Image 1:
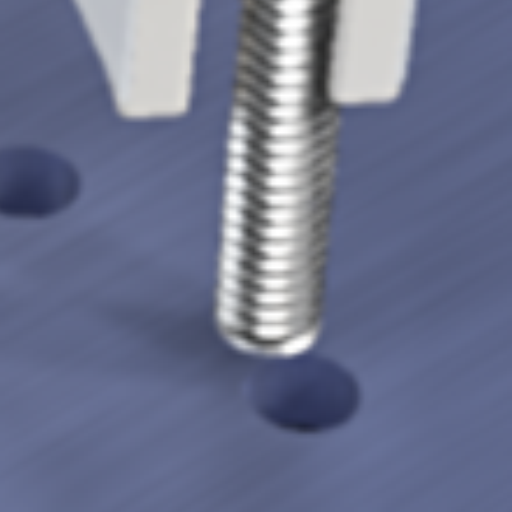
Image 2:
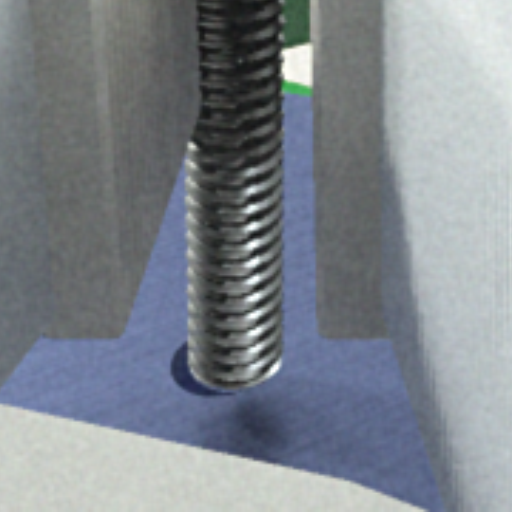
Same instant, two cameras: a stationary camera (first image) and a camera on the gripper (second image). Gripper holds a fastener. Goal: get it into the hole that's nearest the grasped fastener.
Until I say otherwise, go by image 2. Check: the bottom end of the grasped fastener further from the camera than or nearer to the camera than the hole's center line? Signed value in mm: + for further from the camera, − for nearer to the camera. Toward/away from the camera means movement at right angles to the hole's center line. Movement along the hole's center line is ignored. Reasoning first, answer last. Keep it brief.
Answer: Image 2: bottom at (235, 361), hole at (219, 361)
Image 1: bottom at (267, 322), hole at (303, 392)
Let g be the gap along the axis, d the offset away from image 2's camera, and s the offset to the right in image 2
s ≈ 1.4 mm
In image 2 it looks -0.1 mm out along the axis: 0.78 g + 0.63 d = -0.1
In image 1 it looks 4.8 mm out along the axis: 0.74 g - 0.6 d - 0.3 s = 4.8
Solving: g = 3.5 mm, d = -4.4 mm
Answer: -4.4
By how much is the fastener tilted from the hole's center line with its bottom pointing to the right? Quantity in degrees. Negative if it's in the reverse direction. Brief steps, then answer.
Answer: Bottom at (235, 361)
30 mm back along its center line: (233, 28)
If it were straight, that would be at (226, 27)
The difference has a component of 6.7 px to the right
At about 13.19 px/mm, that's 6.7 / 13.19 = 0.5 mm
Its upper end leans asin(0.5 / 30) = 1° that way, so its bottom points to the left
Answer: -1
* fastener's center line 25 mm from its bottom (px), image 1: (290, 60)
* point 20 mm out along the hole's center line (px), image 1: (327, 186)
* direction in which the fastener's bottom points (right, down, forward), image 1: [-0.03, 0.78, 0.63]
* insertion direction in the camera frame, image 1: [-0.05, 0.78, 0.63]
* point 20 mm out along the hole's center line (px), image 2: (213, 156)
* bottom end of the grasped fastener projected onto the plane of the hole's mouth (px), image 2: (236, 396)
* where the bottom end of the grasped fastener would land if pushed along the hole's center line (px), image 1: (263, 357)
